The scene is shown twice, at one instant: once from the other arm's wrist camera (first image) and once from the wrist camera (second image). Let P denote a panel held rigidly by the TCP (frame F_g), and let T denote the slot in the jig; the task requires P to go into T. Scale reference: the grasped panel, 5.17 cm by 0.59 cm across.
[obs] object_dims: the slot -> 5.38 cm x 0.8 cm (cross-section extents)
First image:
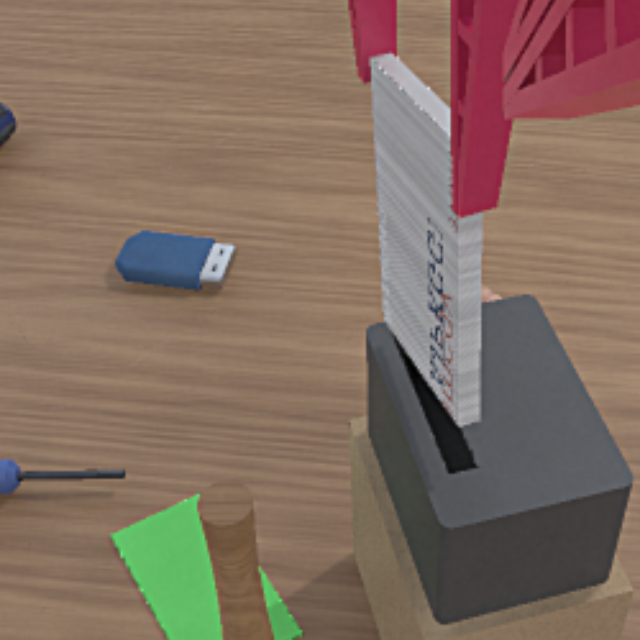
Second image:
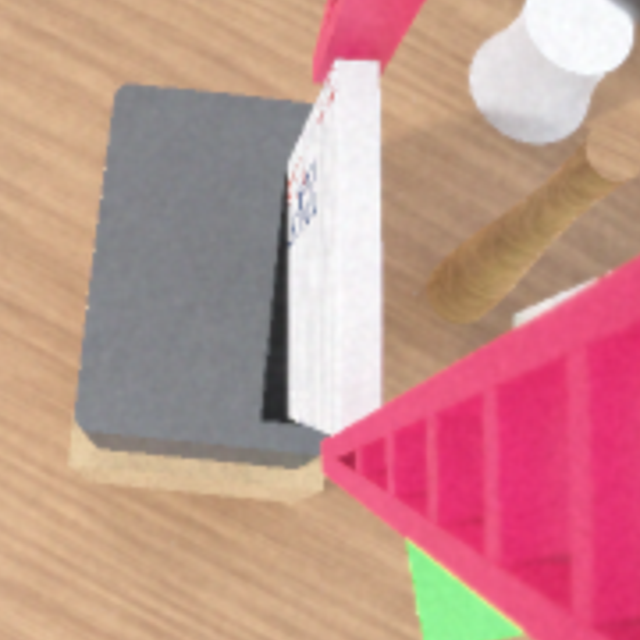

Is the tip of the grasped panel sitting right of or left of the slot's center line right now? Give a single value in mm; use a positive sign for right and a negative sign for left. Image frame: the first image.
-1.5
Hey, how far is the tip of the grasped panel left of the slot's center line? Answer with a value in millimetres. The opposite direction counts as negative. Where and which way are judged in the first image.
1.5
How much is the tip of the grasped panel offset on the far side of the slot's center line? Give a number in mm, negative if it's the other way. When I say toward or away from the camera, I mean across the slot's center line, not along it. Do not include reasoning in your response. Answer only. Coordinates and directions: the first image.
0.6
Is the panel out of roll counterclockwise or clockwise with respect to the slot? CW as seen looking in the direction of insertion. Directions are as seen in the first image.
Counterclockwise
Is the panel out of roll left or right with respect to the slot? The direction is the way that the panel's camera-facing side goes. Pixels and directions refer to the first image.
Right
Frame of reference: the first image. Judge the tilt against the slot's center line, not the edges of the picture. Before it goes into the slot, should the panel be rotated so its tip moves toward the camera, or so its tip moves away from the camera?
It should be rotated so its tip moves away from the camera.
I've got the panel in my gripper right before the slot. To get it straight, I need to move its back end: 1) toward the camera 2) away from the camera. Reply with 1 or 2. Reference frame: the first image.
1
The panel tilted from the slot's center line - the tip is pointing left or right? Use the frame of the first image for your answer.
Right
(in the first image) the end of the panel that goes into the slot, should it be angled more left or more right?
left
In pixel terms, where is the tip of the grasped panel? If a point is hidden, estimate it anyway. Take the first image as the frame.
(428, 367)
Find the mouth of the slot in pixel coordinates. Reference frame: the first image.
(432, 397)
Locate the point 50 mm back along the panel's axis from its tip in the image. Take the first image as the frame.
(425, 207)
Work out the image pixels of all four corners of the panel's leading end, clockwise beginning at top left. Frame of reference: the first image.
(383, 319), (402, 314), (479, 421), (458, 427)
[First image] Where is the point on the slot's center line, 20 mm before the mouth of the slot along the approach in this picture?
(435, 346)
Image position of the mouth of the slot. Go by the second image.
(292, 295)
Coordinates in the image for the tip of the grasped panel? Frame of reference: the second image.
(303, 289)
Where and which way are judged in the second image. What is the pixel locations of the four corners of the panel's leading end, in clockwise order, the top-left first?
(288, 162), (317, 163), (318, 417), (289, 417)
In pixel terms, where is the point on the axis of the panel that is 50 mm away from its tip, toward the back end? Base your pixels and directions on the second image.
(333, 265)
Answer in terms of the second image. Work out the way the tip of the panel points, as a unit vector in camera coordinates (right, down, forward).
[-0.05, -0.13, 0.99]
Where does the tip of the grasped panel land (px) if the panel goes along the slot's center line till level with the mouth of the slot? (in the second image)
(297, 301)
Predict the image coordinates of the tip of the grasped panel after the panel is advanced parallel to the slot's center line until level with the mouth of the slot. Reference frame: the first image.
(427, 395)
